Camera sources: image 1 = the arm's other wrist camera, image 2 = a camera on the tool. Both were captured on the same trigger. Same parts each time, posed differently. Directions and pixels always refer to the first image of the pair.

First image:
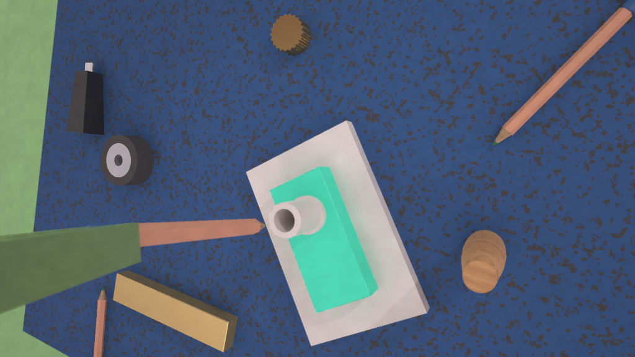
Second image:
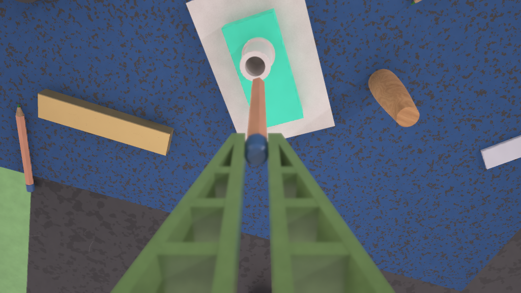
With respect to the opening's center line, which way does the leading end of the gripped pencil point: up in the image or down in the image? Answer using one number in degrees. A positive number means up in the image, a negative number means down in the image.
-4

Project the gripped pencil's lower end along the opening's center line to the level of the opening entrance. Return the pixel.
(290, 219)

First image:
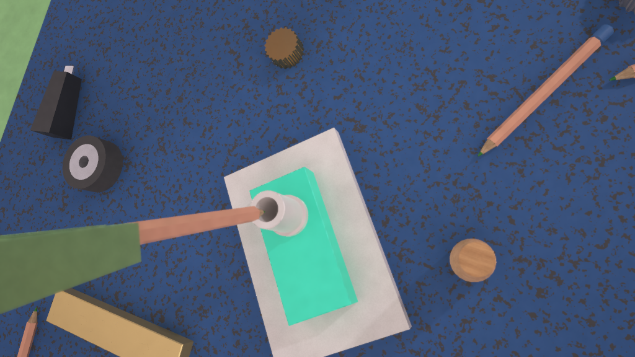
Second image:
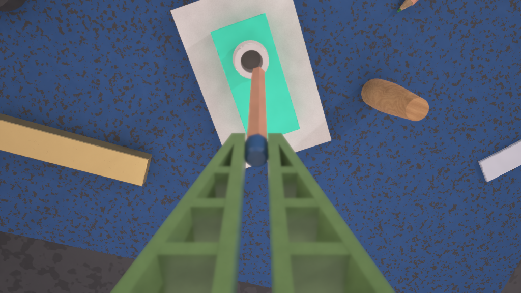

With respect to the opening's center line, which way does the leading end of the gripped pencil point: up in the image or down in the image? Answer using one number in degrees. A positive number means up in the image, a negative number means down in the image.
11

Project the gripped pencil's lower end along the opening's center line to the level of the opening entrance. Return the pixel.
(272, 214)

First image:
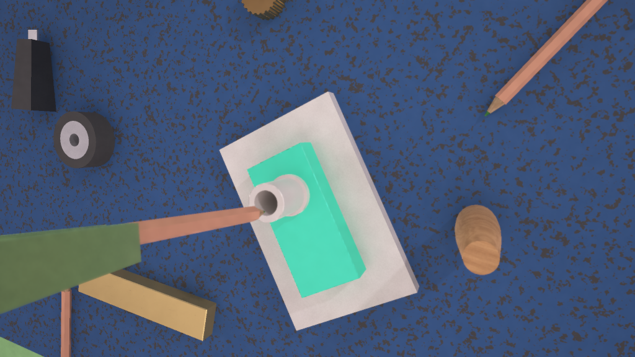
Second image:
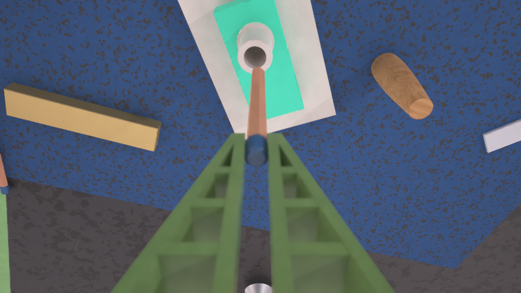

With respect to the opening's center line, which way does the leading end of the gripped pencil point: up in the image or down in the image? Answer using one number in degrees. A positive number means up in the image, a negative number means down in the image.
-5

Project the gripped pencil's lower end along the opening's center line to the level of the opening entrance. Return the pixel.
(270, 209)

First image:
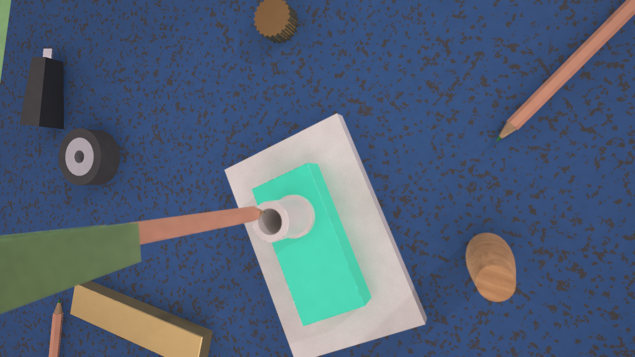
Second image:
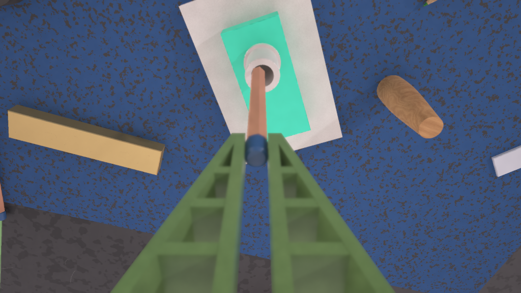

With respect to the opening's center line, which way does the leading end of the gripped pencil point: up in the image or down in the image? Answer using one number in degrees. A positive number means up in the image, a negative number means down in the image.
0

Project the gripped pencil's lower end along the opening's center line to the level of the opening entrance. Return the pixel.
(264, 211)

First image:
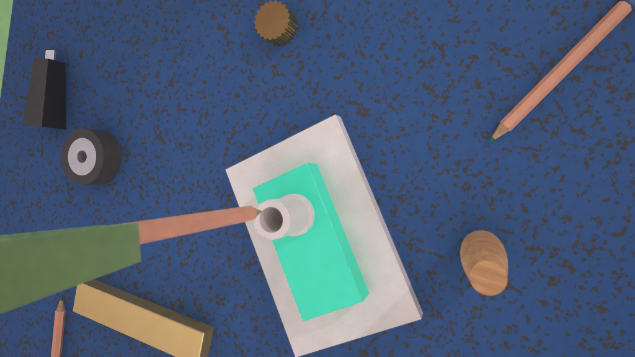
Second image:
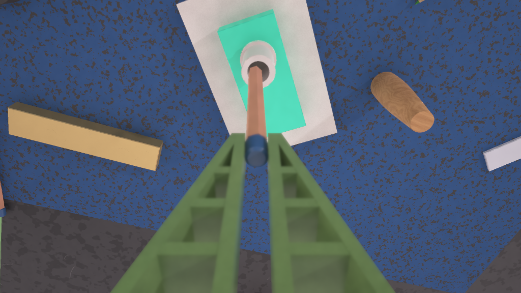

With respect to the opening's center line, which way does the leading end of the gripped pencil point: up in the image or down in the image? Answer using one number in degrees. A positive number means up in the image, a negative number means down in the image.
0

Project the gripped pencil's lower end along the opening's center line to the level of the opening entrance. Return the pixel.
(266, 210)

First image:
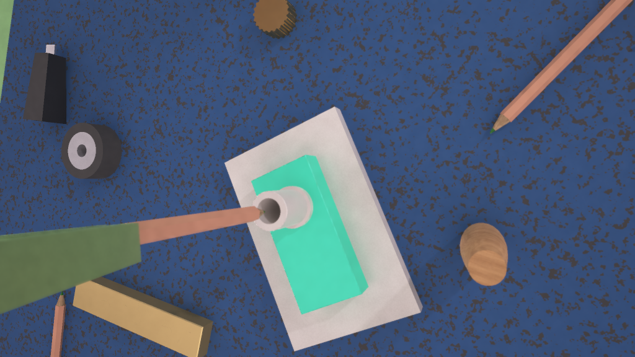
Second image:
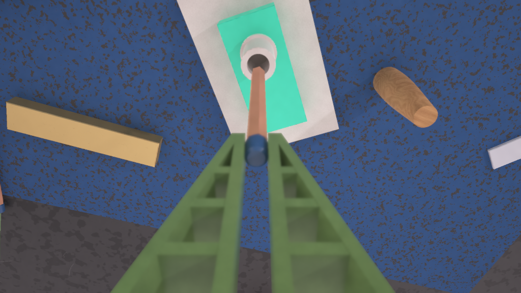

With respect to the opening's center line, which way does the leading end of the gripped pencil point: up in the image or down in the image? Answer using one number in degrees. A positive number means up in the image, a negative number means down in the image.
0

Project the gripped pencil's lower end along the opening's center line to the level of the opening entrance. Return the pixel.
(268, 211)
